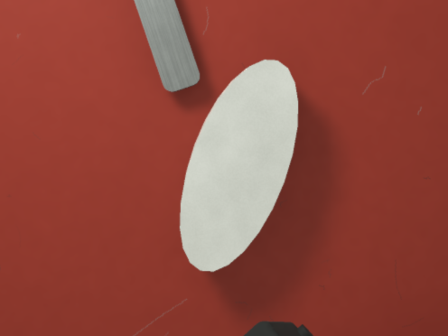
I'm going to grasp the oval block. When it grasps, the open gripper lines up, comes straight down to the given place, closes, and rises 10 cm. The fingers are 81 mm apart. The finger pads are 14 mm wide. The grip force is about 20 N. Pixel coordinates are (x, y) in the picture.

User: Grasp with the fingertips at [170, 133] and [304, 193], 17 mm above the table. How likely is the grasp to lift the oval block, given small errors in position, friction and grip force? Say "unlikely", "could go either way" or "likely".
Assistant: likely
